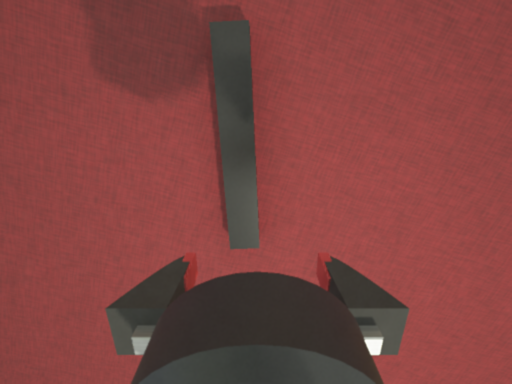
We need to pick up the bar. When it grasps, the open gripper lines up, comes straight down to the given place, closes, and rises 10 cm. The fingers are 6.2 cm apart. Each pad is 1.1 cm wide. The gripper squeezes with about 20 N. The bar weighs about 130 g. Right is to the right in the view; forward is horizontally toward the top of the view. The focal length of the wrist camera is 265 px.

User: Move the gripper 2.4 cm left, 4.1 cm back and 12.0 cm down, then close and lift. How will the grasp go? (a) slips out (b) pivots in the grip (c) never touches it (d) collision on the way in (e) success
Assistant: e

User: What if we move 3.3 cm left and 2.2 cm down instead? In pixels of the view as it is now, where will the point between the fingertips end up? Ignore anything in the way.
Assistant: (201, 241)

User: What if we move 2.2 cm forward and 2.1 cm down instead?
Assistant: (257, 207)
